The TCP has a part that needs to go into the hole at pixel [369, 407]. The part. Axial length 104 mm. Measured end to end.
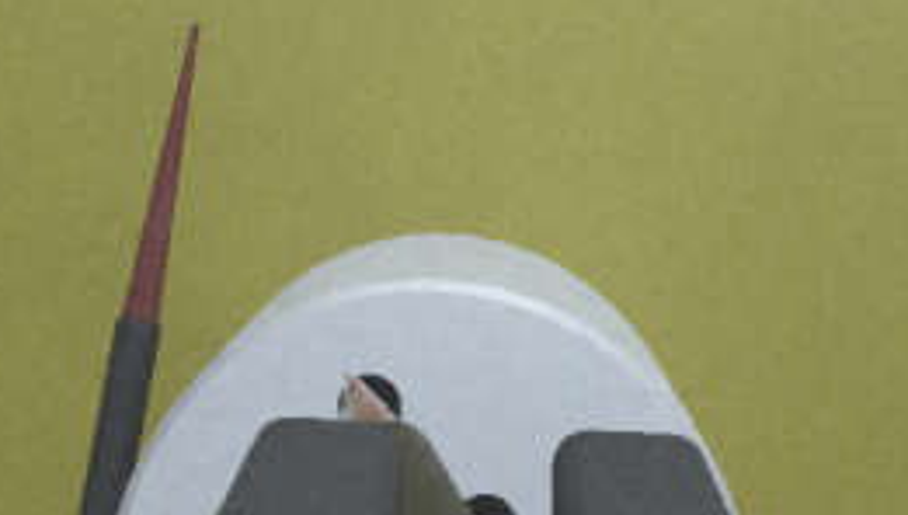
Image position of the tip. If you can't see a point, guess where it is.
(349, 377)

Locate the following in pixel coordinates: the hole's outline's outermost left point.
(337, 407)

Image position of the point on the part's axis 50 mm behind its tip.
(394, 478)

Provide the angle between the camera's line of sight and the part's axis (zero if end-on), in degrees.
9°

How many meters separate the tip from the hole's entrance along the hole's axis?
Unclear when looking along the axis: about 0.0250 to 0.0510 m. A look from the side would help.

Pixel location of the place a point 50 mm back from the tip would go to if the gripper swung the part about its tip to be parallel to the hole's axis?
(304, 477)

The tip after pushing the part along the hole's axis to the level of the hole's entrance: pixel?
(374, 323)

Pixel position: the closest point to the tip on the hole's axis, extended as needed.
(344, 481)

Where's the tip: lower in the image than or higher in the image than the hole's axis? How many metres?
higher, 0.0098 m

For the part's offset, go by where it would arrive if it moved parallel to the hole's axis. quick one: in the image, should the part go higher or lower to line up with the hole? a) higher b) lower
b
